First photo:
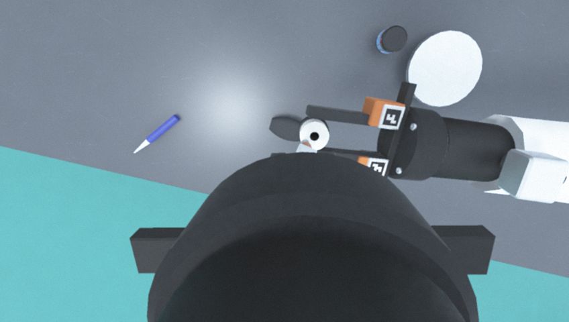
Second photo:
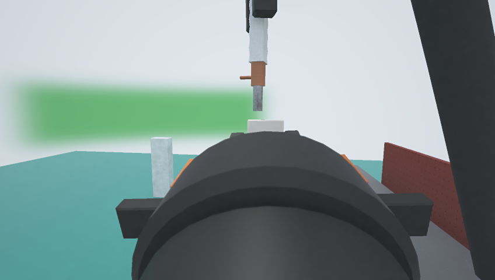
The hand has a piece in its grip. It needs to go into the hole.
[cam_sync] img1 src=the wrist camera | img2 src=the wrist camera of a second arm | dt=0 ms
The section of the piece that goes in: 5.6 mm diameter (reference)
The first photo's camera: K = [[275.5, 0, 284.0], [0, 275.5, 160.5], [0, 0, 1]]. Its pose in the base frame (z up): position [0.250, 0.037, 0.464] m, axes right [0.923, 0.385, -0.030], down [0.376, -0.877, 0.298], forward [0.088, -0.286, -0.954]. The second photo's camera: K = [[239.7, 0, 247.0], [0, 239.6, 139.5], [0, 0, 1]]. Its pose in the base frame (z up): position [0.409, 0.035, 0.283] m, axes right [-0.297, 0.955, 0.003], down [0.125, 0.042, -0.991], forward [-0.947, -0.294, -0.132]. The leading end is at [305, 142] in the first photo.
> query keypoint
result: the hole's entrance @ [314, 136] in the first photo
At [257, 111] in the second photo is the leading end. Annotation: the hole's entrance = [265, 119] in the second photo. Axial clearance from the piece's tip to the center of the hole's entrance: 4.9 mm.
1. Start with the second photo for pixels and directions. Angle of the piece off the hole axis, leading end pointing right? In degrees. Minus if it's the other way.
0.0
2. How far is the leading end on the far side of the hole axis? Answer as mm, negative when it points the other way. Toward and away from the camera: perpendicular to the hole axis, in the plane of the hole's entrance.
5.9
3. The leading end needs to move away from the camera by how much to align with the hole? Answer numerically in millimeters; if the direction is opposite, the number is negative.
-5.9
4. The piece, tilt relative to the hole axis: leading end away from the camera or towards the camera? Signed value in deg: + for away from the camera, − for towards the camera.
0.0
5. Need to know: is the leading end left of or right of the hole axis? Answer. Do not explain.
Left
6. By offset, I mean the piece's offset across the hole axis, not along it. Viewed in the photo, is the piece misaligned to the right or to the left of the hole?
Left
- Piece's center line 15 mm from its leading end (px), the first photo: [305, 148]
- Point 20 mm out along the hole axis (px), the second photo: [266, 82]
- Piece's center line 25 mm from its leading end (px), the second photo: [258, 66]
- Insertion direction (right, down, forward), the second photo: [-0.01, 0.99, 0.10]
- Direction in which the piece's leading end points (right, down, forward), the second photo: [-0.01, 0.99, 0.10]
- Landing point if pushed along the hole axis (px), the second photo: [257, 119]
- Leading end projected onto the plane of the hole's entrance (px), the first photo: [304, 141]
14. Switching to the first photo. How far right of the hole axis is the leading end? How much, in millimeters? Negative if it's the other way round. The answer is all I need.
-6.5
